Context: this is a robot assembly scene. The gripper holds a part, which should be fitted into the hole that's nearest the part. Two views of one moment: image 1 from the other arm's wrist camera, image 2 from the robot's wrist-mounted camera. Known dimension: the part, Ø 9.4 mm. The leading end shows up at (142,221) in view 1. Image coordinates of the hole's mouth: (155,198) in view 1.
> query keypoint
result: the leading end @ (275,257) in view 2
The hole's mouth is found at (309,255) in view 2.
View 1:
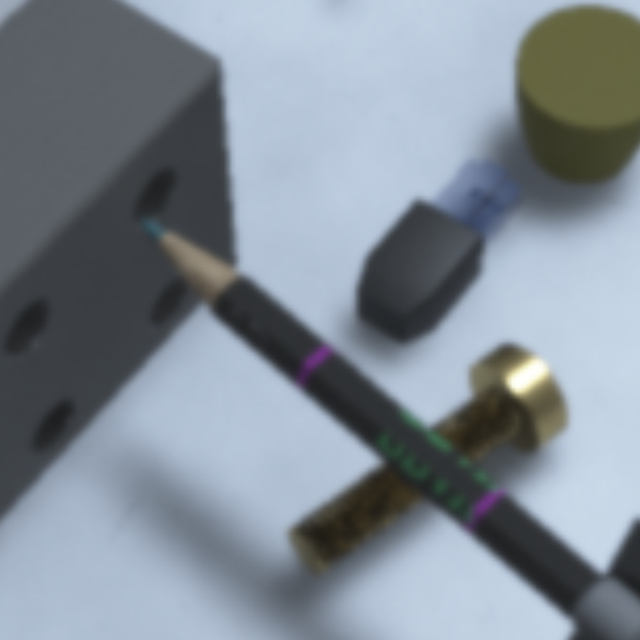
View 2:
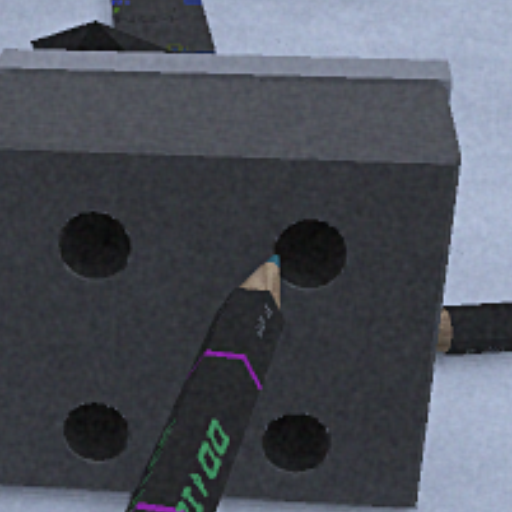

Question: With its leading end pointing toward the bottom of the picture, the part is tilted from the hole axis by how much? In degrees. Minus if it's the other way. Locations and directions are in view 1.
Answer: -7
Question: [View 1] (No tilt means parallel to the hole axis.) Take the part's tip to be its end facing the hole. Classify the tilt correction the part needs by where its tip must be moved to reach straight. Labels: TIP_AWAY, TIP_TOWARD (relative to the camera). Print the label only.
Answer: TIP_TOWARD
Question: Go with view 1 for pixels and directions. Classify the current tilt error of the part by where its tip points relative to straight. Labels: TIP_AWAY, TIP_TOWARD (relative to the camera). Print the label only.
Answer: TIP_AWAY
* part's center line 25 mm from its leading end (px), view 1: (251,313)
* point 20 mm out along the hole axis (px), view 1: (252,259)
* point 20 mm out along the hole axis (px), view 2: (308,314)
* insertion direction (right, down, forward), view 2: [0.12, -0.55, 0.83]
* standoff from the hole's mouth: 1 mm
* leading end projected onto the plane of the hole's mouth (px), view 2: (275,253)
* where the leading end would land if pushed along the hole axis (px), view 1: (136,217)
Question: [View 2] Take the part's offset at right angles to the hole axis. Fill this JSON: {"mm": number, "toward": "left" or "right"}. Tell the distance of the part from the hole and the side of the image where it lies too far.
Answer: {"mm": 5, "toward": "left"}
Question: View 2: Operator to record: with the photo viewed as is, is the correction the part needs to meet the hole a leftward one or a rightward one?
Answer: Rightward
